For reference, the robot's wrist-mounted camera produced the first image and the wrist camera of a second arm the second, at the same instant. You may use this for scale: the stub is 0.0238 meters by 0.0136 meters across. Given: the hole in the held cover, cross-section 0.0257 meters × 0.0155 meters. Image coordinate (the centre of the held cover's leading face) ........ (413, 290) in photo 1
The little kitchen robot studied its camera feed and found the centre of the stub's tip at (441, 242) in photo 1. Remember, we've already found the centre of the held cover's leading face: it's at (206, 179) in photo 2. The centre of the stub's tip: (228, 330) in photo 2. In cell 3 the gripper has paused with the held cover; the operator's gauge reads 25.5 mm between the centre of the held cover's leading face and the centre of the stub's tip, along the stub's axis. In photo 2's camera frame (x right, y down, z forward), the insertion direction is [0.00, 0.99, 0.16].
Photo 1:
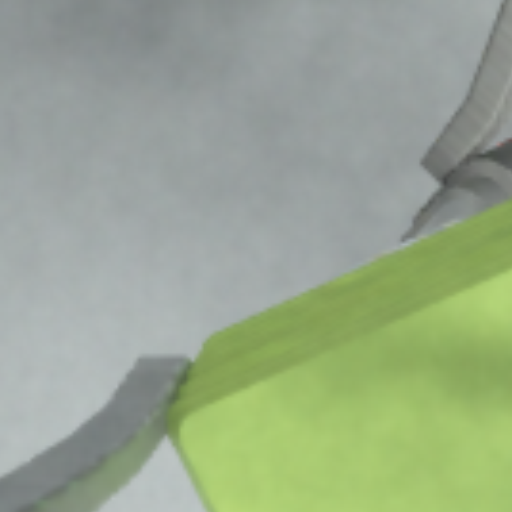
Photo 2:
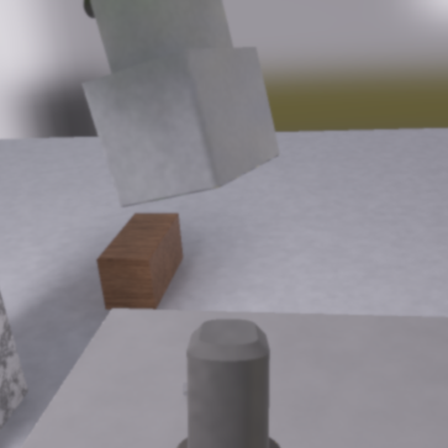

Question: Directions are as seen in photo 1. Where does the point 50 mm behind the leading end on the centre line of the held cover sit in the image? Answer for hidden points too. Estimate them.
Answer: (414, 398)
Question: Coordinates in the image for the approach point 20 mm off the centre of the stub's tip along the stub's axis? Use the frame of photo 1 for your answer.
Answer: (414, 262)
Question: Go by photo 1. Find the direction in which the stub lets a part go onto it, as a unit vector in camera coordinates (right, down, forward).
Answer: [0.28, -0.08, 0.96]
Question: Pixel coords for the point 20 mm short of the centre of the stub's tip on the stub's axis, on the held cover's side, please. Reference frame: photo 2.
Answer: (228, 212)
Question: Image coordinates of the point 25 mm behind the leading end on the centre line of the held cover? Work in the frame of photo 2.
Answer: (164, 20)
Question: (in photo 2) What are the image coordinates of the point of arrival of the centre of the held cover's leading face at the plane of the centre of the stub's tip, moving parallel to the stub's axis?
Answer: (207, 328)
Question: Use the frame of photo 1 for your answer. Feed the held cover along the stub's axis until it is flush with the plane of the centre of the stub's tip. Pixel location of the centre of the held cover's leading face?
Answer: (448, 261)
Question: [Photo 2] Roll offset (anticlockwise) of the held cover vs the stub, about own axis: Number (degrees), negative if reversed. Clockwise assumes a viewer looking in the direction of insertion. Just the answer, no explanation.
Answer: -24
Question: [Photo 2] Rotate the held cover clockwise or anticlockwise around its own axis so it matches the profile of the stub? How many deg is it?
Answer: anticlockwise, 24°
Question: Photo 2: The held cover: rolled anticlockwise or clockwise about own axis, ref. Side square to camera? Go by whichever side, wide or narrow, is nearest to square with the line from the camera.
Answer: clockwise
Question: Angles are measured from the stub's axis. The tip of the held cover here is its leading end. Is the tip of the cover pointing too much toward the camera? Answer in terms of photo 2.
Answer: No
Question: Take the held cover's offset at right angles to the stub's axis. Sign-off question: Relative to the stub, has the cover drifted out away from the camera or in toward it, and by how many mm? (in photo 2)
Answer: Out away from the camera, 1.9 mm
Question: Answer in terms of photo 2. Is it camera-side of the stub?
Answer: No.
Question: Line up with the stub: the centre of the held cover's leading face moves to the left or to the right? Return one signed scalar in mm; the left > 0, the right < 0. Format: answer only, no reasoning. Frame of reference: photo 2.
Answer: -3.7
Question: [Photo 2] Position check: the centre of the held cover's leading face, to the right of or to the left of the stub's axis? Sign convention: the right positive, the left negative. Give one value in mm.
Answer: -3.7
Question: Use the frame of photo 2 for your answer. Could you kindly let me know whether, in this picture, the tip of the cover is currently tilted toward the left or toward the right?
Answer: The tip is tilted toward the right.
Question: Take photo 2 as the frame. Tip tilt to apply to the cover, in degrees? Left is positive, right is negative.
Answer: +14°
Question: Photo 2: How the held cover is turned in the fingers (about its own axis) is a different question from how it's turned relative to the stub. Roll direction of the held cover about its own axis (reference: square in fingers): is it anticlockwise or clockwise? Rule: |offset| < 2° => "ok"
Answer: anticlockwise
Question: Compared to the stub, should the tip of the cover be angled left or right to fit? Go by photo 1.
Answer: Right.
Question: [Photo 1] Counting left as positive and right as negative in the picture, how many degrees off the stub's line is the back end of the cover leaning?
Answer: -16°
